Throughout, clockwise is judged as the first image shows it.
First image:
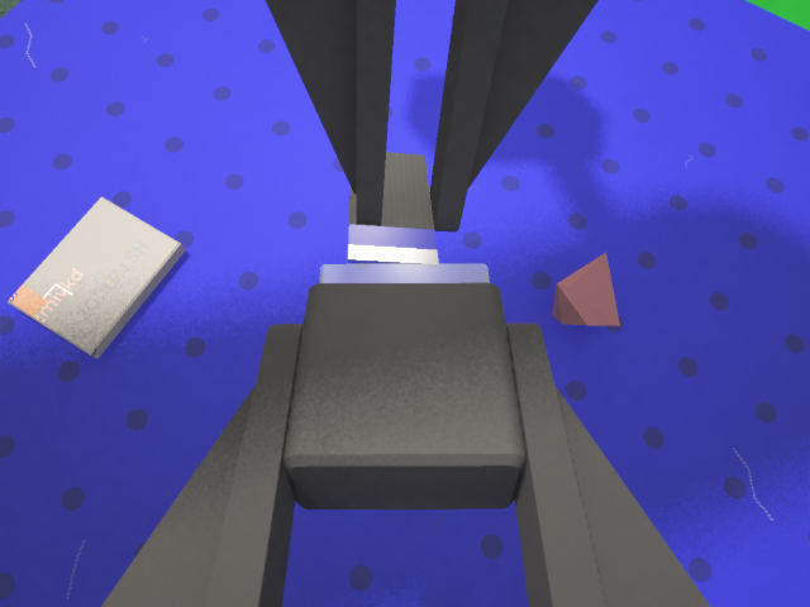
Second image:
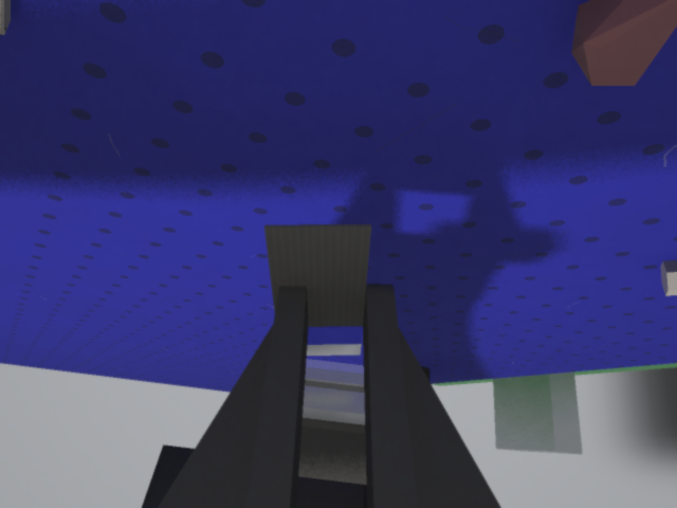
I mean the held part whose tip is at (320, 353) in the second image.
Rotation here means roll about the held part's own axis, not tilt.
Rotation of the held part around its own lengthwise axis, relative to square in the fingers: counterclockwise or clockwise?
clockwise
